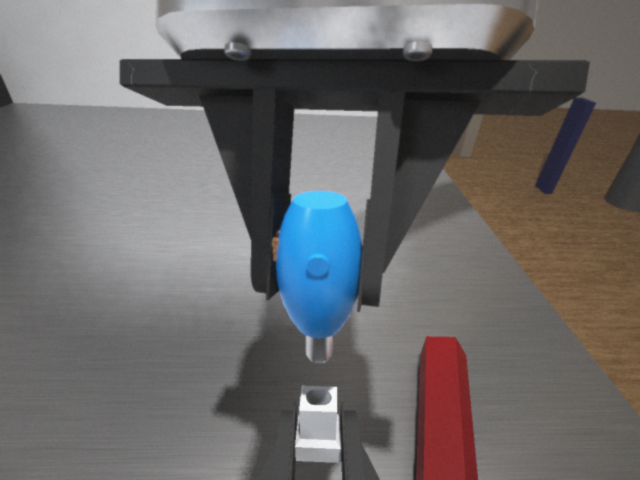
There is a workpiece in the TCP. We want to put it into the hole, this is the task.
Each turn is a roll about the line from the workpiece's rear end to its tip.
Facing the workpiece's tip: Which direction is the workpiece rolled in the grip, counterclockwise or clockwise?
clockwise

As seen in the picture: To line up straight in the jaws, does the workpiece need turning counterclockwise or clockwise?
clockwise
